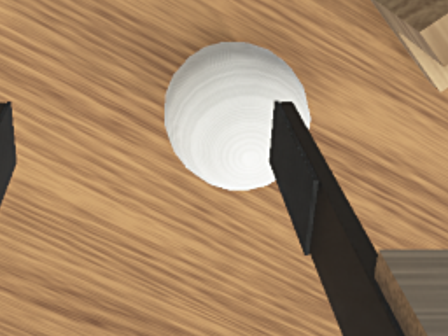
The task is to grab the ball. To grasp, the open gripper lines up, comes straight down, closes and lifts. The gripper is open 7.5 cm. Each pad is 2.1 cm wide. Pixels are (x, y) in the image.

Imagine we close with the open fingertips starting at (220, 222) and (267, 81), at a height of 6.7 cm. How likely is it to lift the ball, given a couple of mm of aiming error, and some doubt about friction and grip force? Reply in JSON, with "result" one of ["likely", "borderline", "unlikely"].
{"result": "unlikely"}
